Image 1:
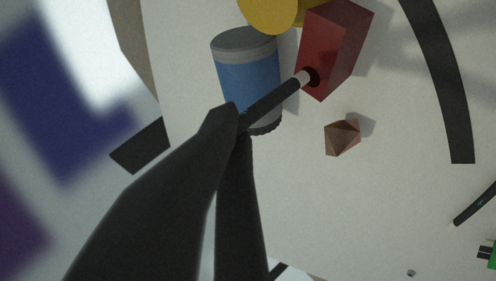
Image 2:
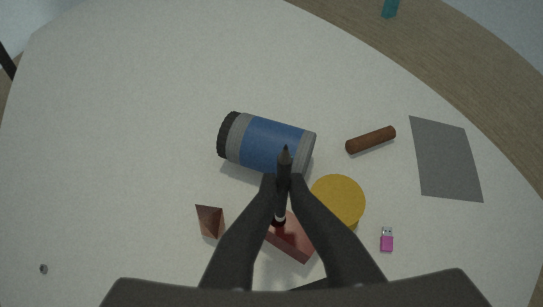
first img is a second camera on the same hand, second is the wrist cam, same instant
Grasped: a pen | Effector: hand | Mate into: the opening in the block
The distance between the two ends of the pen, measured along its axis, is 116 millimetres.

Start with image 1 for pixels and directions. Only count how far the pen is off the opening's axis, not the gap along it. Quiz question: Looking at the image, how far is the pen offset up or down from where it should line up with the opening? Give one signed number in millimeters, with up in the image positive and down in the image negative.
+3 mm
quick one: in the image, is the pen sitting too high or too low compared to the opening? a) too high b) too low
a
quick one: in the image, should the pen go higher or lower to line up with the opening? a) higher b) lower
b
